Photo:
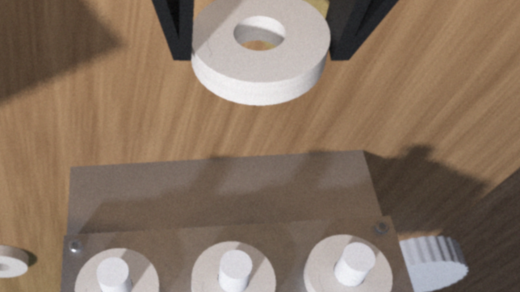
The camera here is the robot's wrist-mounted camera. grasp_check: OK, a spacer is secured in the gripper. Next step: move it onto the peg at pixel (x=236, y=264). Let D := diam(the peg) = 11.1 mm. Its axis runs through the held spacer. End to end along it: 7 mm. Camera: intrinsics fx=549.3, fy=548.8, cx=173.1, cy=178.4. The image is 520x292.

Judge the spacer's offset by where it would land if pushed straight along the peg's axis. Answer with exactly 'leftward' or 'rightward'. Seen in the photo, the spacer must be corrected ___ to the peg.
rightward

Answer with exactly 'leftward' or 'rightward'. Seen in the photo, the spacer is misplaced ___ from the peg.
leftward

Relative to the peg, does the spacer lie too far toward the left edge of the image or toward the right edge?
It lies too far toward the left edge.

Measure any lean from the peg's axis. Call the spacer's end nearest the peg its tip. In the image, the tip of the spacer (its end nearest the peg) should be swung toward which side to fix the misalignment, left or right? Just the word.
left

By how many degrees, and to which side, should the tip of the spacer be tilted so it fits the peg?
3° to the left

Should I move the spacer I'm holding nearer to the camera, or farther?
I should move it nearer.
